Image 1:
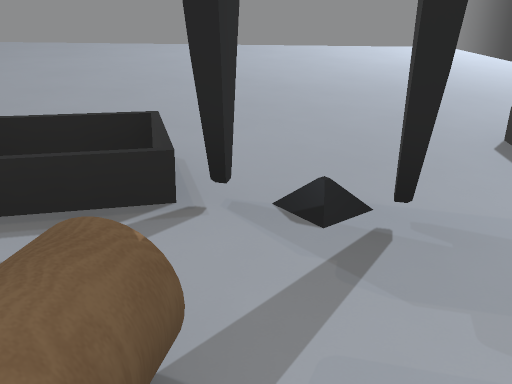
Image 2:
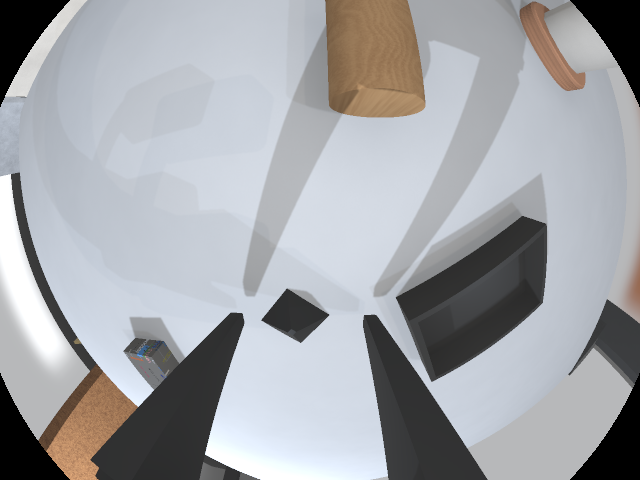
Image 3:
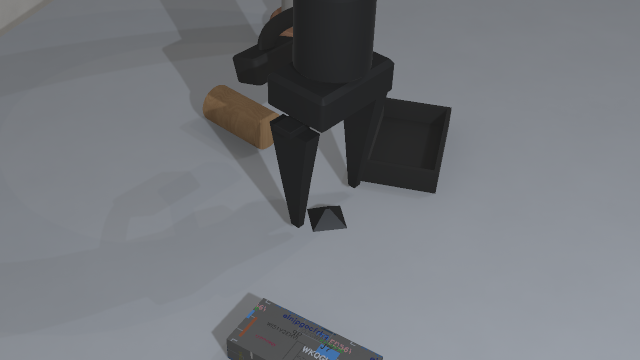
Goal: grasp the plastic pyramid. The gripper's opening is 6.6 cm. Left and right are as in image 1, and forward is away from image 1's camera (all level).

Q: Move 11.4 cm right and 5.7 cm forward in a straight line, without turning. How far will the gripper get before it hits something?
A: About 9.8 cm
